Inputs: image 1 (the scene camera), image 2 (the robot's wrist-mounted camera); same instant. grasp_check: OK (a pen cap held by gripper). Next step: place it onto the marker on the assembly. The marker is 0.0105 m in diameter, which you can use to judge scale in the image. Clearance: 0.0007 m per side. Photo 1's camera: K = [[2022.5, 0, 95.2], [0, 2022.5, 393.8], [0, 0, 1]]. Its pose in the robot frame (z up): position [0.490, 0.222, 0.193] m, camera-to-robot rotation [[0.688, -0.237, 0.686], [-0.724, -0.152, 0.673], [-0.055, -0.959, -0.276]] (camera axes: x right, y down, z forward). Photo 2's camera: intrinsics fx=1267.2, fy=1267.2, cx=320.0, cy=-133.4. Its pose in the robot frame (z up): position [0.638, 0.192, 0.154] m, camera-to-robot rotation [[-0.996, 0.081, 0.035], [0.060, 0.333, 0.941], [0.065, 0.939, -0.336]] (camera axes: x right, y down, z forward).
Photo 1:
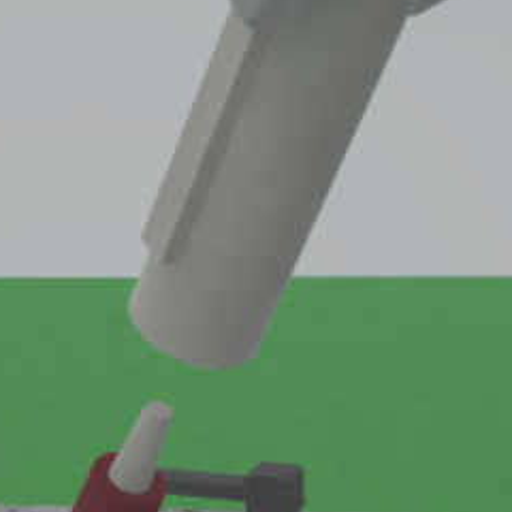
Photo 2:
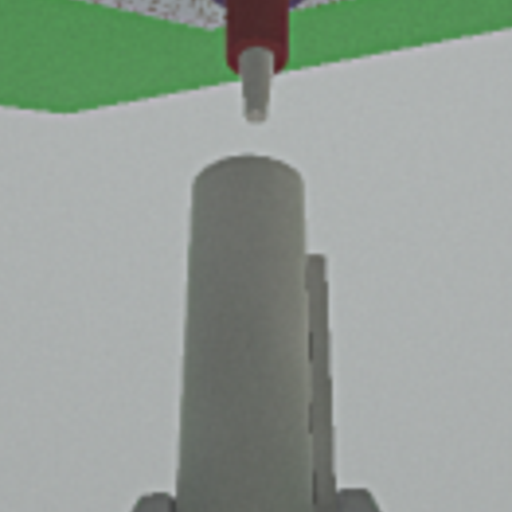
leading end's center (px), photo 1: [192, 327]
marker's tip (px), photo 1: [159, 409]
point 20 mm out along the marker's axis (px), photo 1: [218, 273]
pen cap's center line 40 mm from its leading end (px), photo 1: [322, 21]
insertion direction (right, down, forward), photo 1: [-0.31, 0.76, 0.57]
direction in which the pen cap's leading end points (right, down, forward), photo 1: [-0.30, 0.76, 0.57]
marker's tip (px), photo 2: [256, 117]
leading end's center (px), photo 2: [248, 188]
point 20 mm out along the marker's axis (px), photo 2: [254, 238]
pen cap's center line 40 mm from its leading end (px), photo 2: [244, 485]
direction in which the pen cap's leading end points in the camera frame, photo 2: [-0.03, -0.66, 0.75]
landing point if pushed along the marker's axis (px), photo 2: [249, 121]
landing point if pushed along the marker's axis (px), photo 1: [160, 402]

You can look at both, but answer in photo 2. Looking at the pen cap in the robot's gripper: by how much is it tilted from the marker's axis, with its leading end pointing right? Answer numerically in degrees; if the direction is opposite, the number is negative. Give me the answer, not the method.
-0.3

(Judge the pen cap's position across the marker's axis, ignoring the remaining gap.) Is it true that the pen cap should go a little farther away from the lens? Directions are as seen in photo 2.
No

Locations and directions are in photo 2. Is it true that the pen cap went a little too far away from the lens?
Yes
